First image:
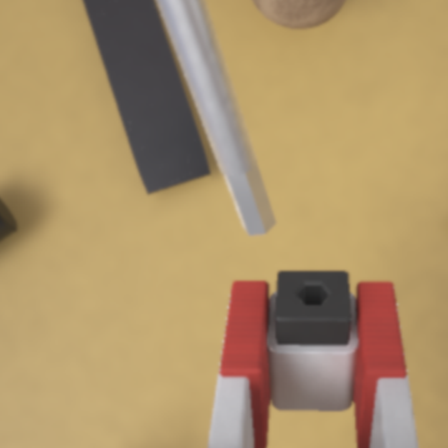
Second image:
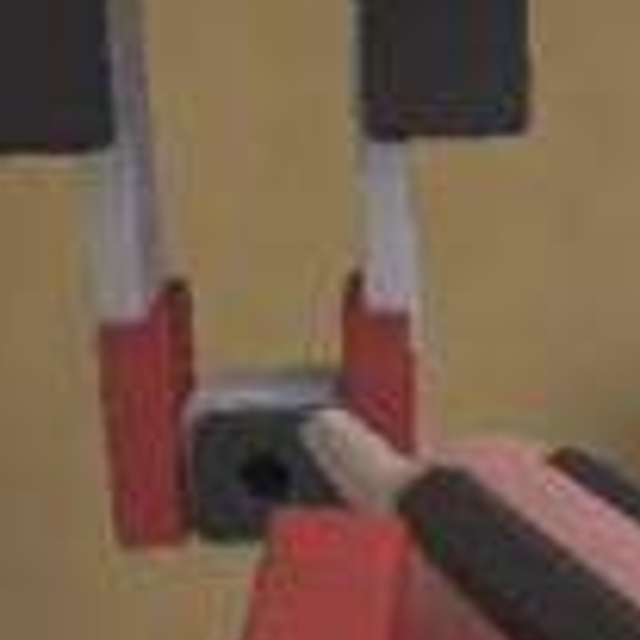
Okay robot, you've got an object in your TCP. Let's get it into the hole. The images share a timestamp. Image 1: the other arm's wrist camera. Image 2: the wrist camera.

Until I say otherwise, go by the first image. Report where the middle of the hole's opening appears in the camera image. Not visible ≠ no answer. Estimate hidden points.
[313, 293]
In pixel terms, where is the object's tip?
[260, 226]
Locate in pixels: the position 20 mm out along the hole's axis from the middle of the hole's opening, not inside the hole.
[314, 196]
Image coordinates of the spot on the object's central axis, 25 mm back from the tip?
[197, 47]
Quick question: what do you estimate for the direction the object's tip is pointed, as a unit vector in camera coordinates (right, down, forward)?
[0.22, 0.69, 0.69]
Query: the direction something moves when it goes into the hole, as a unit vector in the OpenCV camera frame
[0.01, 0.70, 0.72]
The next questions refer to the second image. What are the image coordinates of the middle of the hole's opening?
[262, 481]
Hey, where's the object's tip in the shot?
[326, 433]
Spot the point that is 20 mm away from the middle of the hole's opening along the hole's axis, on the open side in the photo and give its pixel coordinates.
[244, 526]
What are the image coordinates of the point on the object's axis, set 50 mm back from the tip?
[464, 565]
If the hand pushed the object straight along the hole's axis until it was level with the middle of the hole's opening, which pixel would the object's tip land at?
[338, 394]
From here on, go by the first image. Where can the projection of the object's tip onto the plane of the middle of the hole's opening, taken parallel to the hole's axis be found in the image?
[266, 328]
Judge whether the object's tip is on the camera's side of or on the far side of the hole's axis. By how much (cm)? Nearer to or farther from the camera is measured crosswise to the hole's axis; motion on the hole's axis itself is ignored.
camera's side, 0.73 cm
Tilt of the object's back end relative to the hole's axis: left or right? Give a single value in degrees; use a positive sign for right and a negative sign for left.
-12.2
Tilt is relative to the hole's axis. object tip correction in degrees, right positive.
-12.2
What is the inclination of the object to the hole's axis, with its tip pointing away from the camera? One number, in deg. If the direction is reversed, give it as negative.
-1.1
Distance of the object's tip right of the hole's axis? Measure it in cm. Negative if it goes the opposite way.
-0.75
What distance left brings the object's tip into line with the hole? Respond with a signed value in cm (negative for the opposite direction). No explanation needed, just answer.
-0.75
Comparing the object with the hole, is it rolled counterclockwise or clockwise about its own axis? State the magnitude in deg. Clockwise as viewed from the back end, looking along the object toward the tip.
clockwise, 4.8°
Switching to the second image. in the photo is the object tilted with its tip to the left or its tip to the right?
left
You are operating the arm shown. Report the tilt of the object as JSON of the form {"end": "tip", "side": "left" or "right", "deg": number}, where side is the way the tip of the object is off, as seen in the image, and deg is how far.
{"end": "tip", "side": "left", "deg": 12.3}
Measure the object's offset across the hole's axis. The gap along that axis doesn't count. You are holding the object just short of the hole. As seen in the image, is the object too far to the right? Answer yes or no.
Yes
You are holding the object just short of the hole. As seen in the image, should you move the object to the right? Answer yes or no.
No
